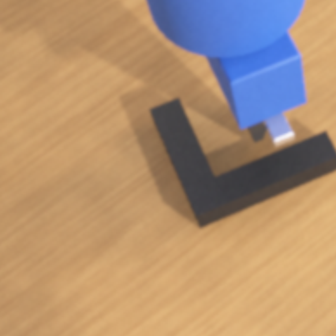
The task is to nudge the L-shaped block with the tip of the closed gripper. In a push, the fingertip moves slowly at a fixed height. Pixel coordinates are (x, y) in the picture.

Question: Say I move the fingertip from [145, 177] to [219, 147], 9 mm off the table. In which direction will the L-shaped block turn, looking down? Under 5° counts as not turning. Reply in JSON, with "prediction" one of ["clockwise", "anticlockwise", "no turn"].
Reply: {"prediction": "clockwise"}
